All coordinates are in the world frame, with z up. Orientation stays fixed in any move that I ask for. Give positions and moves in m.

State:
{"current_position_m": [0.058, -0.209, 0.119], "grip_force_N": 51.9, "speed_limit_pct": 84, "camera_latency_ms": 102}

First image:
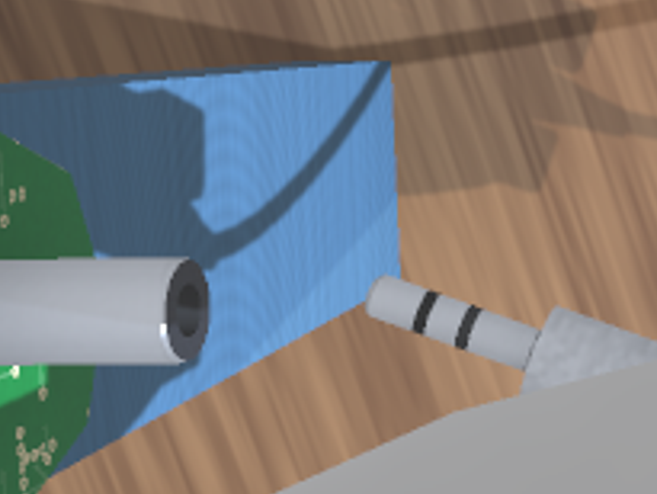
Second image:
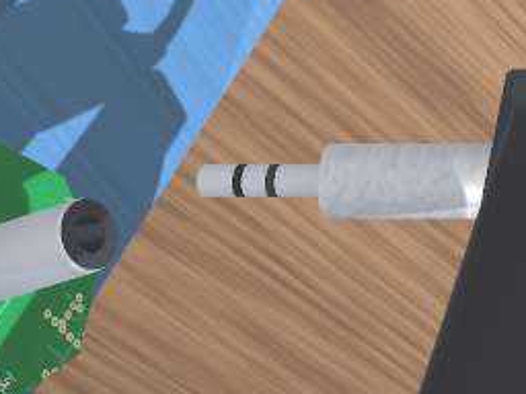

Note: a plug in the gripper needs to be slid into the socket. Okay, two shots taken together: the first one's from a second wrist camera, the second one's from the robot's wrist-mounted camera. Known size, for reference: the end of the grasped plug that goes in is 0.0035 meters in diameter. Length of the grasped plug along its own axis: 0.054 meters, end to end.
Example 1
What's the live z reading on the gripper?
0.119 m
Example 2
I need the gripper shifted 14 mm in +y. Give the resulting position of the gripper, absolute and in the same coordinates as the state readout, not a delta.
[0.058, -0.195, 0.119]
